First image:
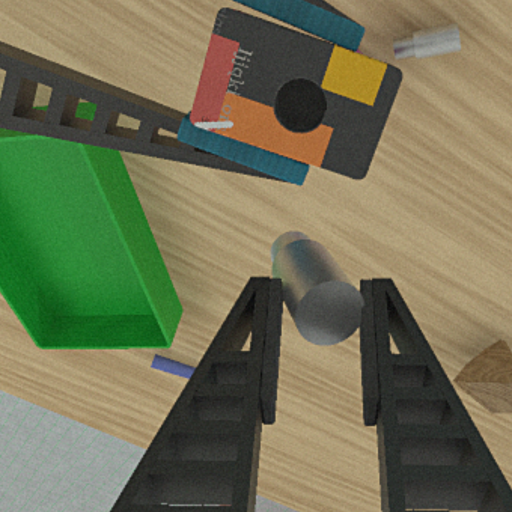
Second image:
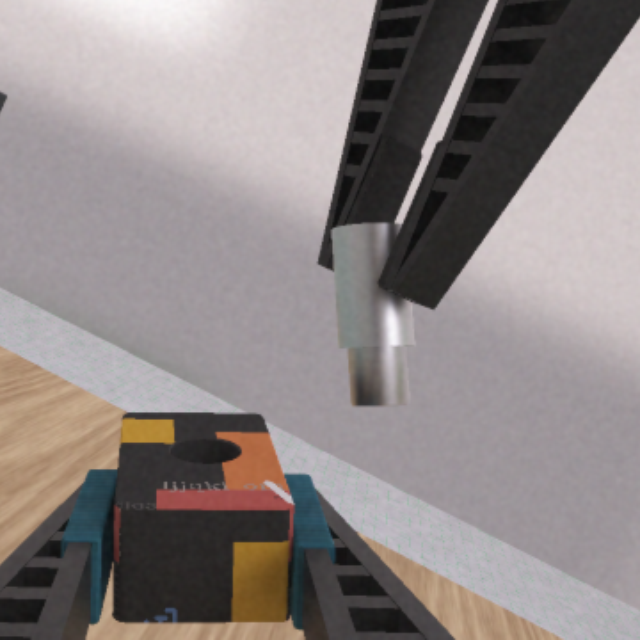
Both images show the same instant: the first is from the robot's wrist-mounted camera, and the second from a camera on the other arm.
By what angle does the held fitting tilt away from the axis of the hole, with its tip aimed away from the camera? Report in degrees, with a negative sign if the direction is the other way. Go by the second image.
-16
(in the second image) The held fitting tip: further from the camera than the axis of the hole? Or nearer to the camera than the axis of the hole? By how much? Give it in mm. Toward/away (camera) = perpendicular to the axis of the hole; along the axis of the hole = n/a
12.4 mm further
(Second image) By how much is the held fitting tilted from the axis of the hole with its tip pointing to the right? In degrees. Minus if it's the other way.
+5
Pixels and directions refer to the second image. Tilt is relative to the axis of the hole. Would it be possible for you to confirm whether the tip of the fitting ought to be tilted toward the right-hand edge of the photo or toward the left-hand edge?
It ought to be tilted toward the left-hand edge.
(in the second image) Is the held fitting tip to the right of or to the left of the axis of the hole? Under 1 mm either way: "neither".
right
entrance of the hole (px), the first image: x=300, y=105
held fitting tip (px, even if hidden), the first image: x=291, y=251
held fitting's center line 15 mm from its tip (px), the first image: x=309, y=279
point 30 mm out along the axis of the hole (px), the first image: x=293, y=126
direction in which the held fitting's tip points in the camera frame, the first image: [-0.25, -0.38, 0.89]
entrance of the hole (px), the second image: x=205, y=449
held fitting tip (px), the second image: x=380, y=405
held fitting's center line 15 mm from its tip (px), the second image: x=374, y=313
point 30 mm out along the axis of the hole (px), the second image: x=210, y=259
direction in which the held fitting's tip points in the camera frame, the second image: [0.03, 0.98, -0.21]
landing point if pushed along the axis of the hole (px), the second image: x=379, y=433
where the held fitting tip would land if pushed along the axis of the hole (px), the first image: x=292, y=244
